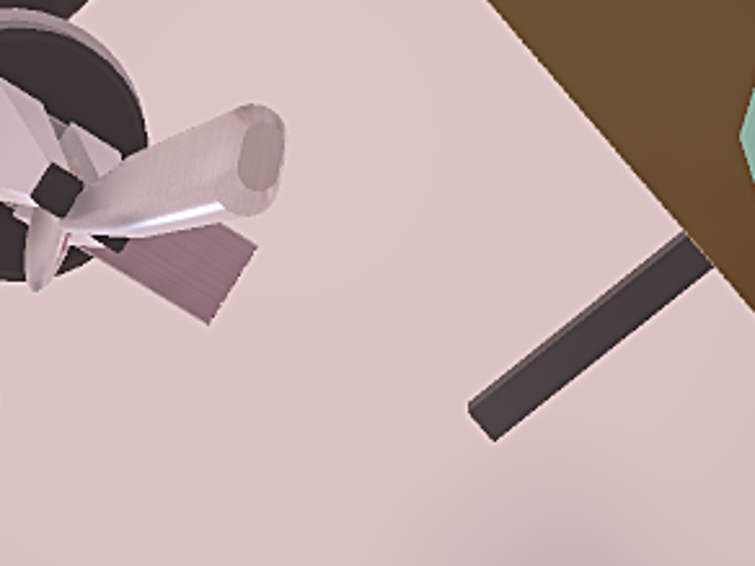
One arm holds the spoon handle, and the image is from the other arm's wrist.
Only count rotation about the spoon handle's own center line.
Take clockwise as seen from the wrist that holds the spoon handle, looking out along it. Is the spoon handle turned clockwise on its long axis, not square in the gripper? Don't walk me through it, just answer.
Yes
